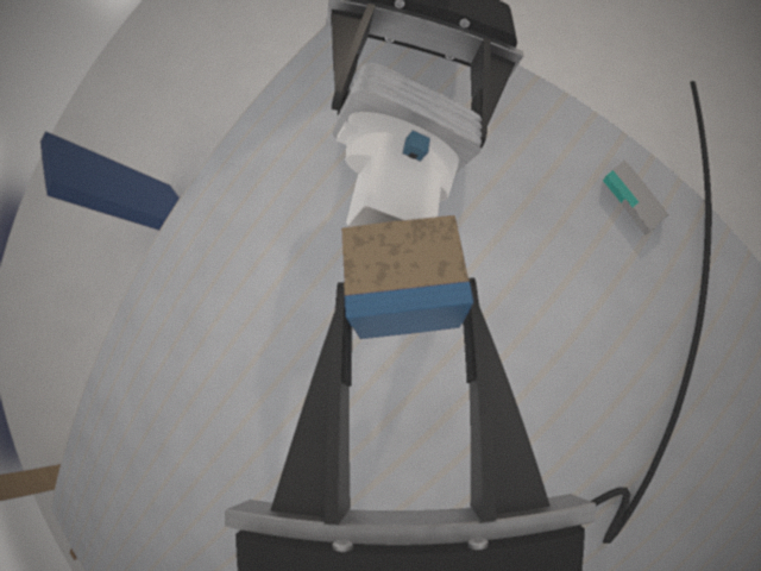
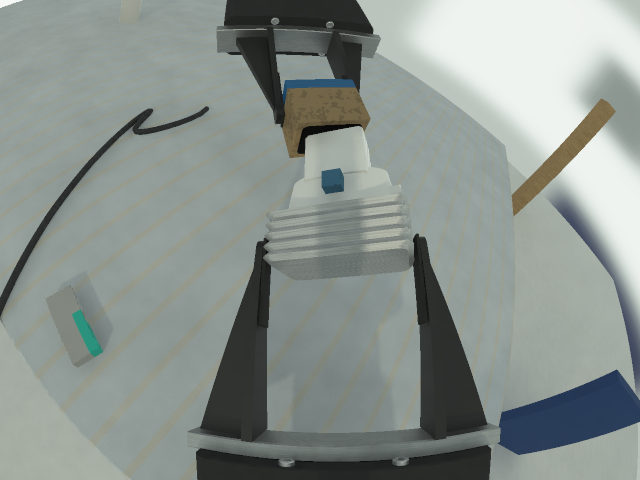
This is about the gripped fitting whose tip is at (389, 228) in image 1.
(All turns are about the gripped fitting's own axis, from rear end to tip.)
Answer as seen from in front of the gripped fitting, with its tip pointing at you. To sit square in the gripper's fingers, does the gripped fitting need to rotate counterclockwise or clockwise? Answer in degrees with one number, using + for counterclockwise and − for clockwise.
+13
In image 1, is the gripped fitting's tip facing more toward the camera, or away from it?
Toward
